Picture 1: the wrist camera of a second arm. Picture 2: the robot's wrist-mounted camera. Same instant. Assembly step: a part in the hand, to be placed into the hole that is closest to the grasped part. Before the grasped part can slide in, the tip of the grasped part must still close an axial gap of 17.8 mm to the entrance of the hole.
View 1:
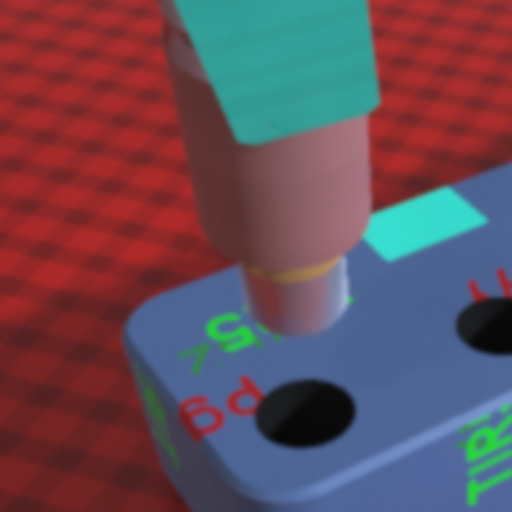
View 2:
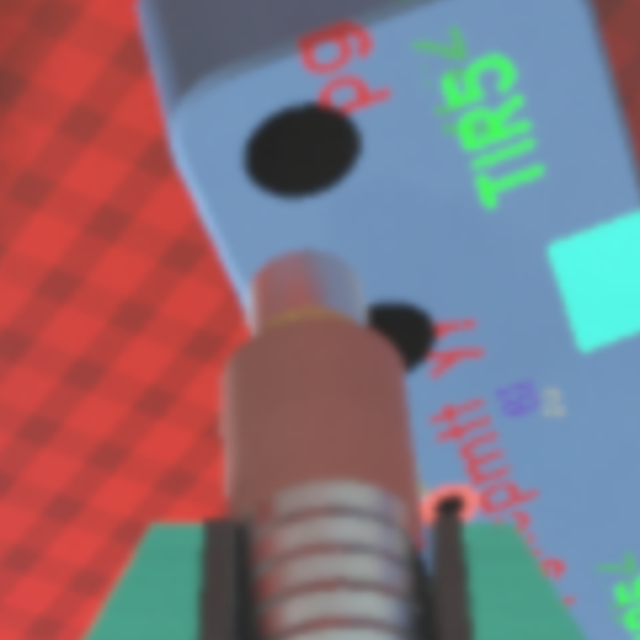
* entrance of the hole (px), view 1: [305, 413]
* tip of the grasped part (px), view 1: [296, 301]
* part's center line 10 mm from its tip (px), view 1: [287, 222]
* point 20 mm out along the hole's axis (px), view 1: [280, 264]
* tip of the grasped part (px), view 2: [304, 290]
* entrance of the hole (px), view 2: [302, 151]
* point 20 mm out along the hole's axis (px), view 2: [349, 295]
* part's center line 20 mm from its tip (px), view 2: [319, 461]
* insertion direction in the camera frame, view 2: [-0.20, -0.67, 0.72]
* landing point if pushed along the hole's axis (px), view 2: [266, 162]
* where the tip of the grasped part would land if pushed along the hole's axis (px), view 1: [318, 432]
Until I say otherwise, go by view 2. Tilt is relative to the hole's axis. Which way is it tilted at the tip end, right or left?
right
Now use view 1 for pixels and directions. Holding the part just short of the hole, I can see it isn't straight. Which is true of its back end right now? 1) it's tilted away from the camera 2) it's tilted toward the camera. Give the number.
2
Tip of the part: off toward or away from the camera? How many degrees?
Away, 8°
